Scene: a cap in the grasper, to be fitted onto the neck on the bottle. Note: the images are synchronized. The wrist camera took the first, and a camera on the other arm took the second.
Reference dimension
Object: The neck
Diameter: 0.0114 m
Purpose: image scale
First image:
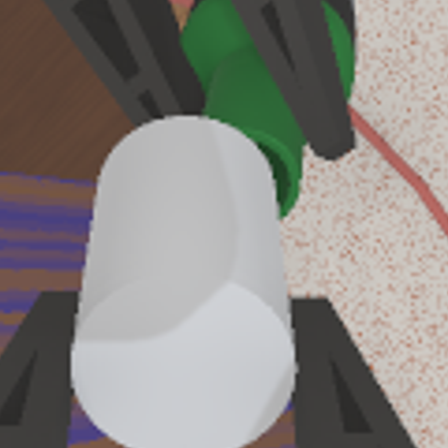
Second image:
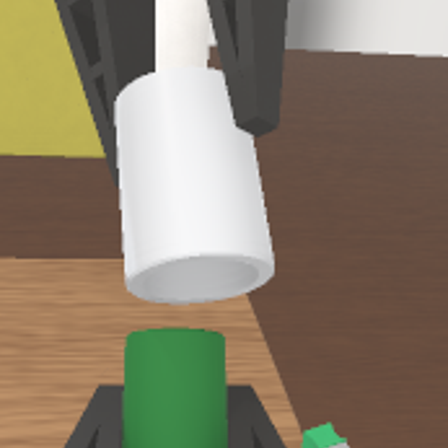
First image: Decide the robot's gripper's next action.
Swing the cap's rear end 7.9° left, pivoting on its leading end. Shift the cap 5.1 mm right. Then push it straight on.
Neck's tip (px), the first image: (243, 181)
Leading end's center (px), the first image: (186, 193)
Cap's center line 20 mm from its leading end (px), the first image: (183, 337)
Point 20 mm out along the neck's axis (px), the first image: (219, 309)
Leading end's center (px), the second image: (200, 281)
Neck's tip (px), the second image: (175, 336)
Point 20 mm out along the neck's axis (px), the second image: (175, 171)
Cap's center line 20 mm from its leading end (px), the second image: (182, 126)
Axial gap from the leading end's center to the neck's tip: 5.3 mm
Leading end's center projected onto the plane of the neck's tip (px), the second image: (201, 329)
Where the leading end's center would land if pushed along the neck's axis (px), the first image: (194, 165)
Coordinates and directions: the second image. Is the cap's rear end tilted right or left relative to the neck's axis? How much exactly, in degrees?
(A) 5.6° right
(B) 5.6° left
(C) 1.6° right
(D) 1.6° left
B
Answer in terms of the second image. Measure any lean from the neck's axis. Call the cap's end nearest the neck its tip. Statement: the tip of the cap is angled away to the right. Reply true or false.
true
